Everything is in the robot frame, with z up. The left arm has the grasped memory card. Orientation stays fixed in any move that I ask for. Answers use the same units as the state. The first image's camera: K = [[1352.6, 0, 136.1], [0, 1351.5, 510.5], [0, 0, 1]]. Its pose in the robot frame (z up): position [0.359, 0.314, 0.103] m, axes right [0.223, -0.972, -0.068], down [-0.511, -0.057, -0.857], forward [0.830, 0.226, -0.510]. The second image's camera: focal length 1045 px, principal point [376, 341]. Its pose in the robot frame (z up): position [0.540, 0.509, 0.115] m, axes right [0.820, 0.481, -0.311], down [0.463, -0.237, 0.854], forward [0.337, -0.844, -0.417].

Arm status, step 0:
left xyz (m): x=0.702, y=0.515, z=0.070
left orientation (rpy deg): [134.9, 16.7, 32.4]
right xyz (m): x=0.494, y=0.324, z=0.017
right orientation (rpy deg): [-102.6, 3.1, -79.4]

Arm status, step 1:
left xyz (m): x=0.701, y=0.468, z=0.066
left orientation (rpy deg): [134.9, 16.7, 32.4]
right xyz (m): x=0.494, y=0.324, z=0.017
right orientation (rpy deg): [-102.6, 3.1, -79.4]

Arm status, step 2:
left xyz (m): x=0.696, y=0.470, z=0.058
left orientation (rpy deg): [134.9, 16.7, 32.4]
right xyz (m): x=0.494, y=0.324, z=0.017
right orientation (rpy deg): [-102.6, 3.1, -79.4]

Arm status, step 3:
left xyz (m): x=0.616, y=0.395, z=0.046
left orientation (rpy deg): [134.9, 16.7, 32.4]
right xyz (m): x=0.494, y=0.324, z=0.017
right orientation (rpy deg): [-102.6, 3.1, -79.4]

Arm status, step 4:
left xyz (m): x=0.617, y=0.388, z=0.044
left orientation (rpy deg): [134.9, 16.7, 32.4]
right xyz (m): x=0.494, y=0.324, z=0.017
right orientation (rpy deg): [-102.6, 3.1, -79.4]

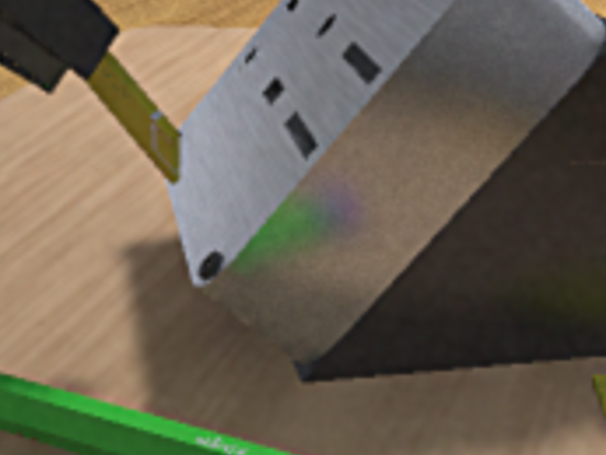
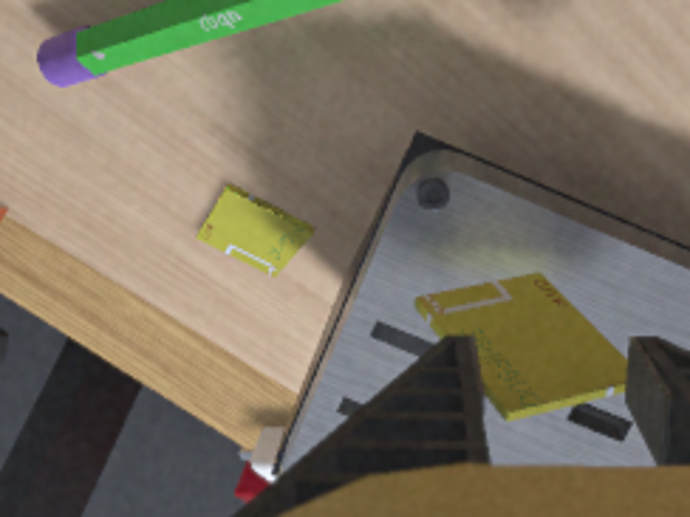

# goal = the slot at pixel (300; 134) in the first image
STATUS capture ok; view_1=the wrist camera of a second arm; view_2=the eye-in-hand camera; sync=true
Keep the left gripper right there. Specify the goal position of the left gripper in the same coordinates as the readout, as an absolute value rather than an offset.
x=0.617, y=0.388, z=0.044
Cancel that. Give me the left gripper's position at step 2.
x=0.696, y=0.470, z=0.058
